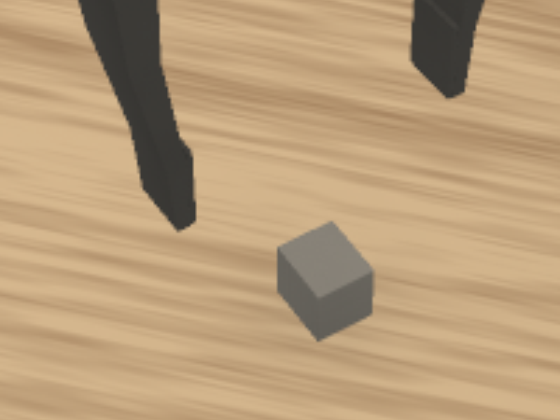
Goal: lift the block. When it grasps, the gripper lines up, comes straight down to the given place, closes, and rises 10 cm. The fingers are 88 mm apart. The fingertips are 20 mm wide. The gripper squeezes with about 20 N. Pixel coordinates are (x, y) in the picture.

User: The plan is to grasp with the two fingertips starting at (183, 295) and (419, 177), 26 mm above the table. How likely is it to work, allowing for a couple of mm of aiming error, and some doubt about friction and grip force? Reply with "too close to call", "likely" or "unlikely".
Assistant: unlikely
